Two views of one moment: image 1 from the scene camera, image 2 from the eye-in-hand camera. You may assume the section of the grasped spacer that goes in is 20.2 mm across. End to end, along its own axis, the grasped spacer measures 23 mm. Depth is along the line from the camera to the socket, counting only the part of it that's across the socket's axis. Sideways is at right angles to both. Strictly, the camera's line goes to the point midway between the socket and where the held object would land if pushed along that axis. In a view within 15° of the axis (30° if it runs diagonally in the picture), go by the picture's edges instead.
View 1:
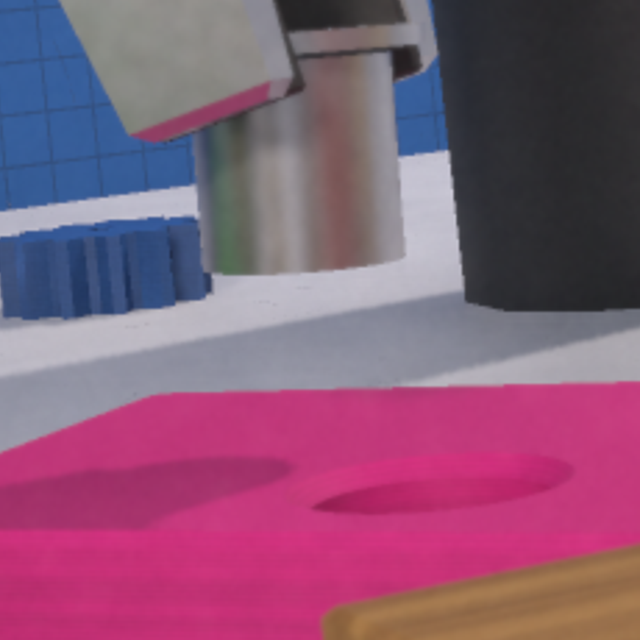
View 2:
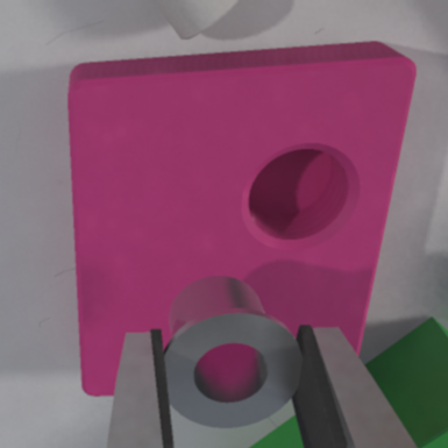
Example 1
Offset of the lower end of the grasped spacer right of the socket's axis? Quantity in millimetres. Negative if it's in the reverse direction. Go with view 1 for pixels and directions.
-9.5
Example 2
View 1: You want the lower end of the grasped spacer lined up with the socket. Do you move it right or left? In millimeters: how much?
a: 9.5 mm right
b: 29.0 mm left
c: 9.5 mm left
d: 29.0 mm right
a
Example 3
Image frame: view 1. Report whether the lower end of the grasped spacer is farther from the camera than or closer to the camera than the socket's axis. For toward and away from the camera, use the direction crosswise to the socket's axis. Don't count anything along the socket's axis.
farther
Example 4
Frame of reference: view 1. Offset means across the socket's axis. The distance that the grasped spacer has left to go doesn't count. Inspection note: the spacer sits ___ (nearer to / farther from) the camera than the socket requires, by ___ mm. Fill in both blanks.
Farther from, 26.3 mm
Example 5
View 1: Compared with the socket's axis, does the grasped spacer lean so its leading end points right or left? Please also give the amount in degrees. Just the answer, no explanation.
left, 2°
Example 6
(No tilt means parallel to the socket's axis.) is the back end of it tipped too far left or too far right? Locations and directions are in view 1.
right
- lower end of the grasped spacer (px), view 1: (304, 262)
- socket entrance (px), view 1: (429, 481)
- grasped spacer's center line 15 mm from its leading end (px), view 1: (292, 112)
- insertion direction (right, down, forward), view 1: [0.10, 0.99, 0.02]
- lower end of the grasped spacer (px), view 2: (214, 316)
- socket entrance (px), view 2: (299, 199)
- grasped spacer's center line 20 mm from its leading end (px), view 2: (228, 365)
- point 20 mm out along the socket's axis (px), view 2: (323, 236)
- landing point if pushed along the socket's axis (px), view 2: (204, 278)
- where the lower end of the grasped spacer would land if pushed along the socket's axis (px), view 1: (322, 439)
